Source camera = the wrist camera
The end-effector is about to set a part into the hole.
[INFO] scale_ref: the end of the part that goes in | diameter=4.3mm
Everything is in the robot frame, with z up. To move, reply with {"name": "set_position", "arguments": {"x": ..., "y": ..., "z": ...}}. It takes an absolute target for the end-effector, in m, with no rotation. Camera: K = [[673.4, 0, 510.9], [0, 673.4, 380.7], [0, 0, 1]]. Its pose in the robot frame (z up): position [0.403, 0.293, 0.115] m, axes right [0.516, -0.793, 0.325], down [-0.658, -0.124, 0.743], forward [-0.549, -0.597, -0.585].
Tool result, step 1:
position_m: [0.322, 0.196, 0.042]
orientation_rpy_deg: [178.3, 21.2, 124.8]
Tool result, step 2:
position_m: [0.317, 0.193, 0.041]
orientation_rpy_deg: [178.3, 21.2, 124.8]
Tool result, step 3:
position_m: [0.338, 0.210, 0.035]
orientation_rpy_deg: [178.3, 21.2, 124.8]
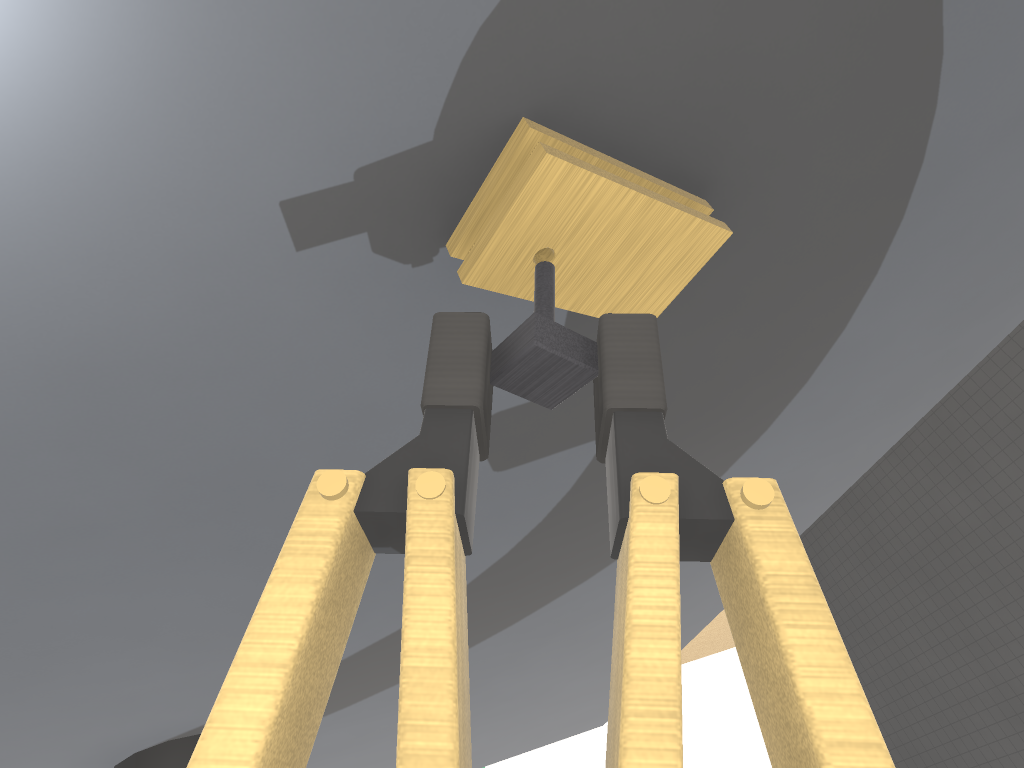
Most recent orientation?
[178.3, 21.2, 124.8]

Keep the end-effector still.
{"name": "set_position", "arguments": {"x": 0.338, "y": 0.210, "z": 0.035}}
